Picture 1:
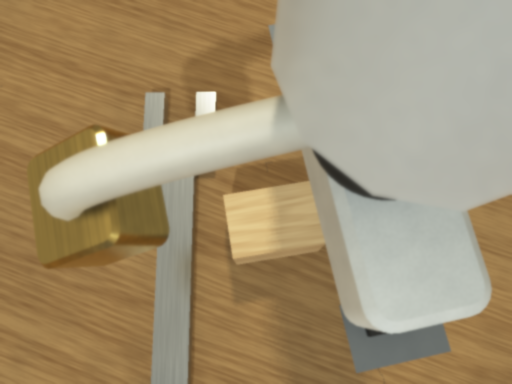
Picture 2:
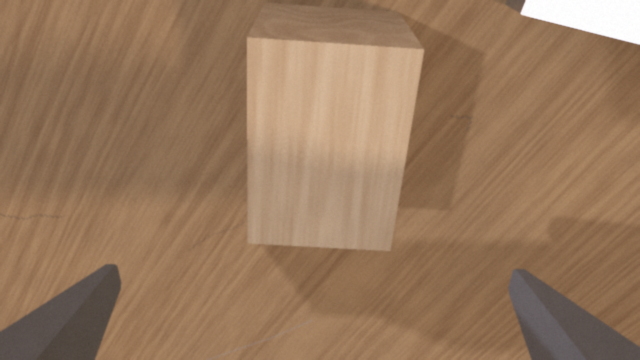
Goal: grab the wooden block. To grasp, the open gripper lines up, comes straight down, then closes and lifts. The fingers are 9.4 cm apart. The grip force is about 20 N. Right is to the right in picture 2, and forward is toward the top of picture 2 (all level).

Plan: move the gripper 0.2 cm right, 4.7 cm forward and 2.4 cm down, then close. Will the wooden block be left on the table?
No.

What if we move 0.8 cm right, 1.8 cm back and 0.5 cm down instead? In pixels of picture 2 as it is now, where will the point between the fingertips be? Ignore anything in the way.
(344, 316)

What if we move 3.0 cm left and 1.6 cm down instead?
(203, 237)
